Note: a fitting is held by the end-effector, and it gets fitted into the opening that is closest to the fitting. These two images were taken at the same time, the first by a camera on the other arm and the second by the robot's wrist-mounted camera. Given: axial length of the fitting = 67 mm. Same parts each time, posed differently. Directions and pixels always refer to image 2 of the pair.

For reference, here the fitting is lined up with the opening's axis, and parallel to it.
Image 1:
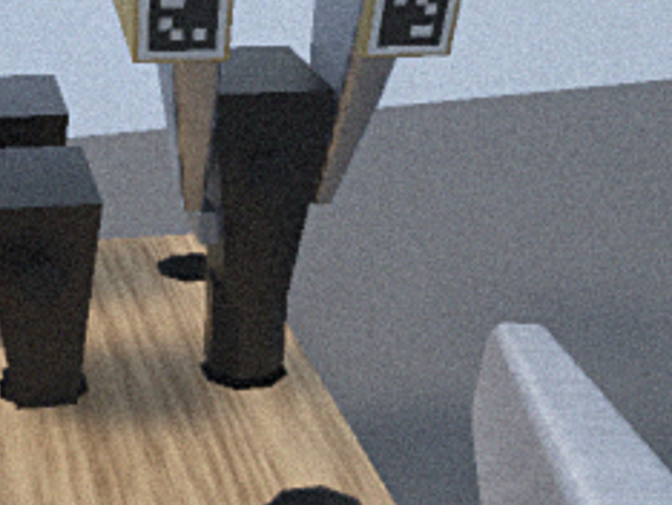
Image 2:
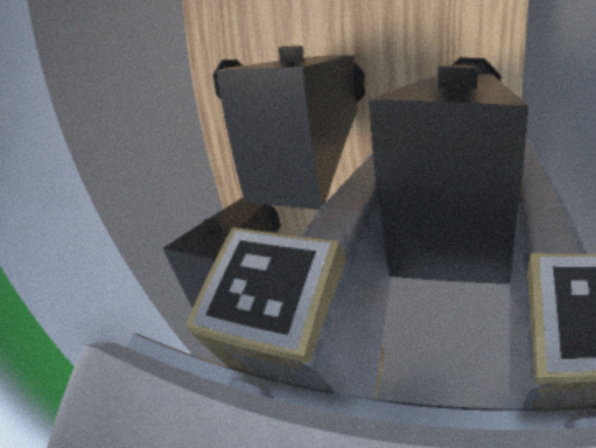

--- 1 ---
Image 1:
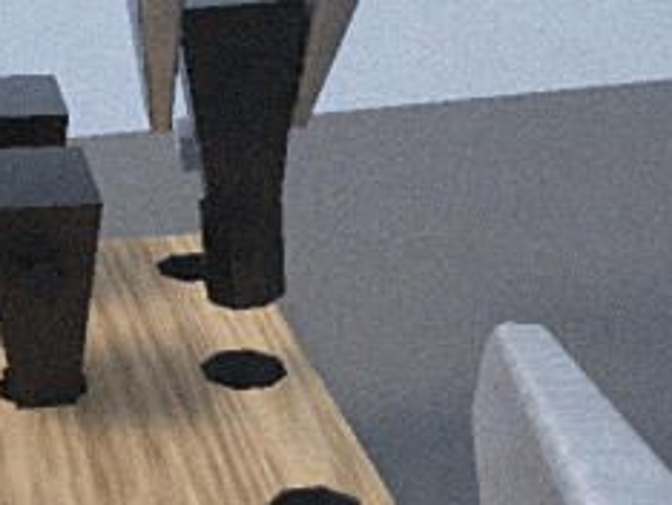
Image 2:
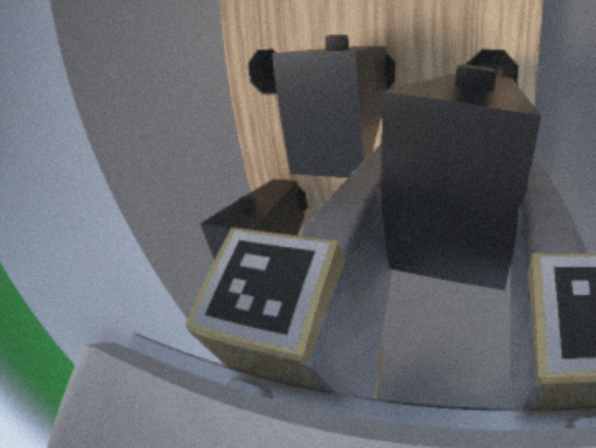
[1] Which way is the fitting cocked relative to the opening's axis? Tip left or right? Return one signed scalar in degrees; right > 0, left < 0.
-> 5.0
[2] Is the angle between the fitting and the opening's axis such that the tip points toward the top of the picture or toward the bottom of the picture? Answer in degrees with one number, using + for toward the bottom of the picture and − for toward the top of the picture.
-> 0.4

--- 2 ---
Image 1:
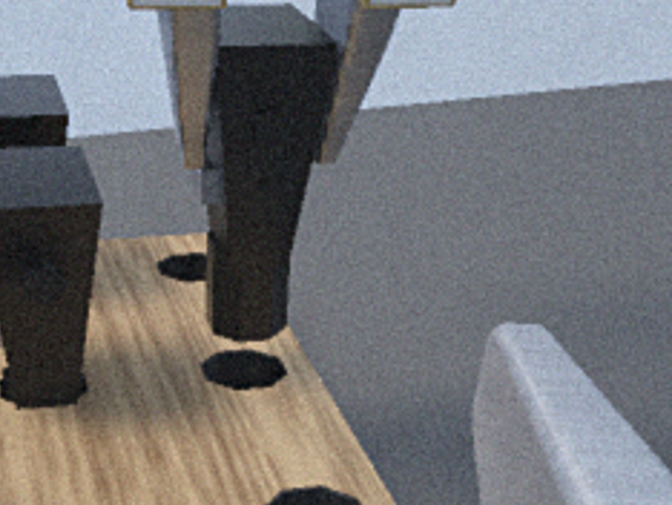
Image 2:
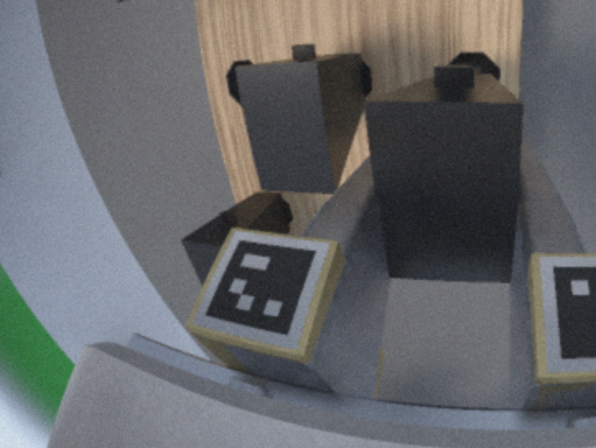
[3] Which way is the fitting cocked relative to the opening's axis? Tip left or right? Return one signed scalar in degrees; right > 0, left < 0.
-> 0.0
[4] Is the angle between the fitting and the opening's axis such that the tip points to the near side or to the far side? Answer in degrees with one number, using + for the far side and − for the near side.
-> 0.0
